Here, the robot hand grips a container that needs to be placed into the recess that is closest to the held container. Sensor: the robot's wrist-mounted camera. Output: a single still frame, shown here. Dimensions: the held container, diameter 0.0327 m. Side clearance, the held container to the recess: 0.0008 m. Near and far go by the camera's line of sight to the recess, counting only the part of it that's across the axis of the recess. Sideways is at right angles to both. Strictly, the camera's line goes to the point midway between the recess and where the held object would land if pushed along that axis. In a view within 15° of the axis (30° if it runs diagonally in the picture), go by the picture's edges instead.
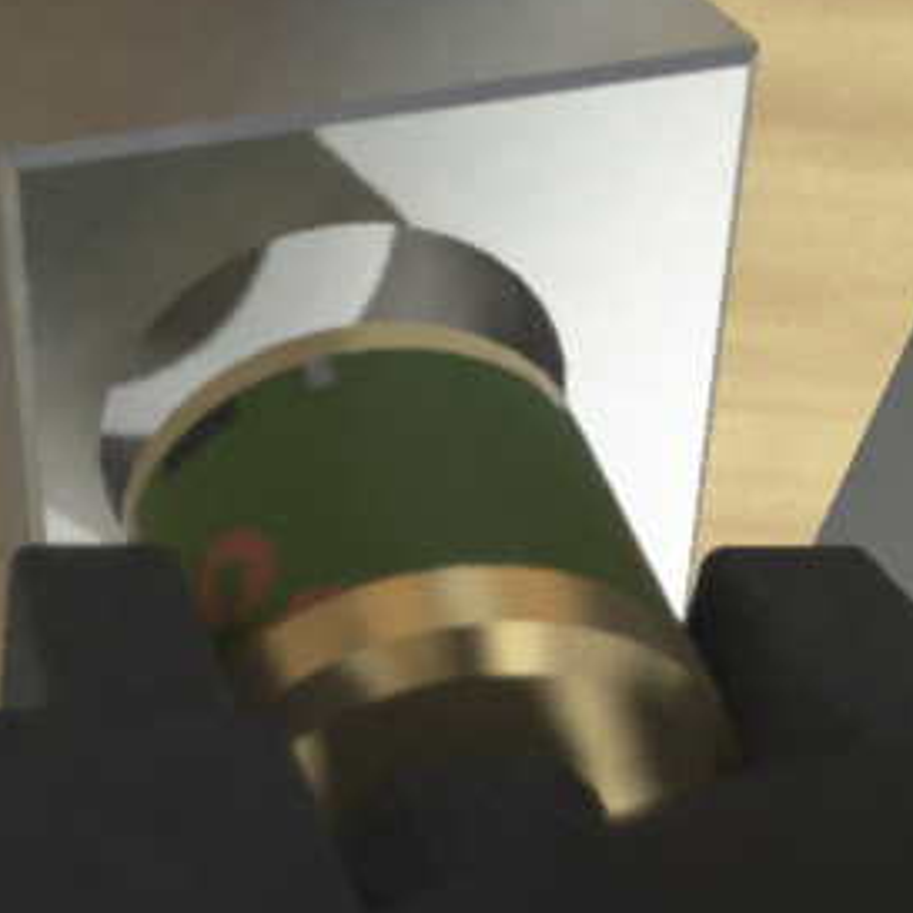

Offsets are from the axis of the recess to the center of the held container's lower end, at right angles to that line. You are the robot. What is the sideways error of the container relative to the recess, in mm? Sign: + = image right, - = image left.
-1.0 mm

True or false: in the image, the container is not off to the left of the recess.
False

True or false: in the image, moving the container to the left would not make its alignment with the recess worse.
False

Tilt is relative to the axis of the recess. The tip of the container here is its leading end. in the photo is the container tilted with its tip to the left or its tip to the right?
right

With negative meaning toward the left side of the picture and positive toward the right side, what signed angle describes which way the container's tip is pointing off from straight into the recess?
+5°

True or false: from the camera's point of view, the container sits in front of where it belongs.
False

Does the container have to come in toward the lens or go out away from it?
in

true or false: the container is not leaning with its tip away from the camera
true

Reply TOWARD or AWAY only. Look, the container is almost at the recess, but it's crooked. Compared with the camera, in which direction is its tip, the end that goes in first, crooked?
TOWARD

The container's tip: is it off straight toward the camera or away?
Toward, by 3°.
